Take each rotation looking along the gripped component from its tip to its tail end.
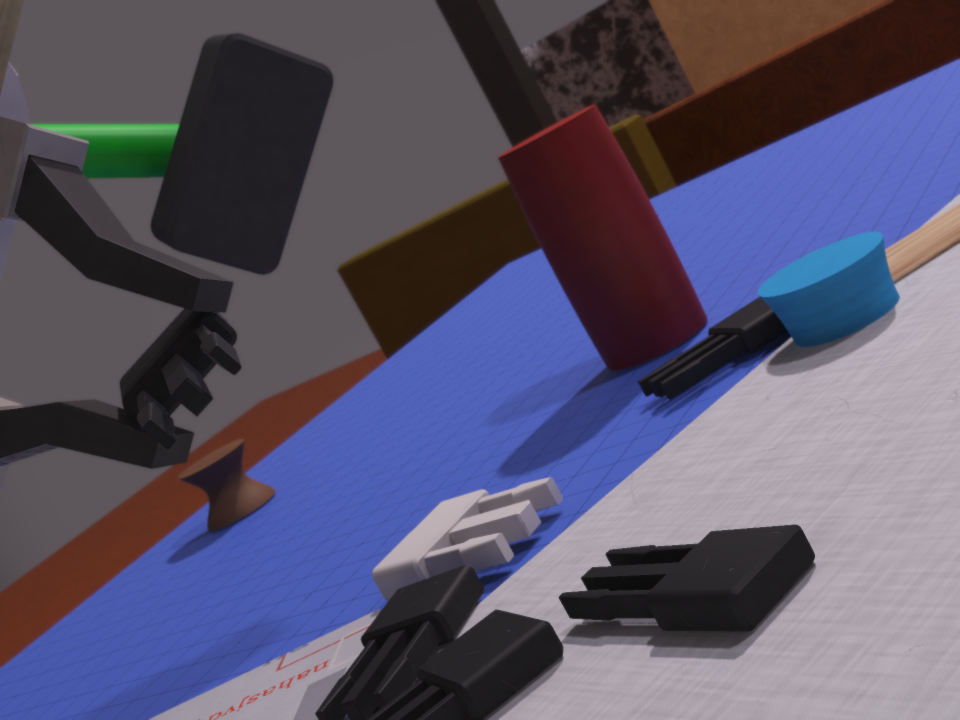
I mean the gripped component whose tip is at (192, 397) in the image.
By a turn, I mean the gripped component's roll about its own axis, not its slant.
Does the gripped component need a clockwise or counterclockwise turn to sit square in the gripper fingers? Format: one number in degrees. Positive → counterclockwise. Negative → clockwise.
27

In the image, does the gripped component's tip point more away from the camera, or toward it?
Toward

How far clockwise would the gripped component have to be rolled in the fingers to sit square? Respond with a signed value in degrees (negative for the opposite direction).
-27
